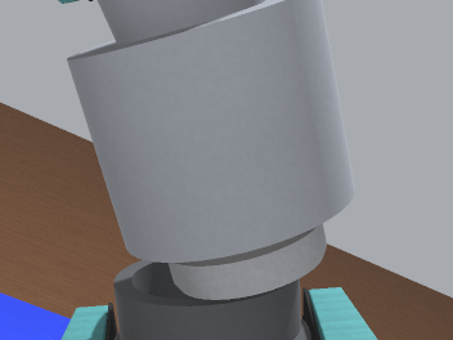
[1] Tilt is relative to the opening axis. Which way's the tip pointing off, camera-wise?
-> Away from the camera.
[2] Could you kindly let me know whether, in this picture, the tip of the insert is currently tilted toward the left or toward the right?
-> The tip is tilted toward the right.
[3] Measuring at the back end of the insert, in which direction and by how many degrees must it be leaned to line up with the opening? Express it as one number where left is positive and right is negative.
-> -10°
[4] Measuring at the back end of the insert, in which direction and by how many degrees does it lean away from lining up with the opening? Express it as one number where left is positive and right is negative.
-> +10°
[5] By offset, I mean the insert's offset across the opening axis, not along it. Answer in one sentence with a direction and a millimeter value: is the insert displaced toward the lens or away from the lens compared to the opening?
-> It is displaced 5.0 mm toward the lens.
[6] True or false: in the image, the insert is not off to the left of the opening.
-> True
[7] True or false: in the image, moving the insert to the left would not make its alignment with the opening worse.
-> True
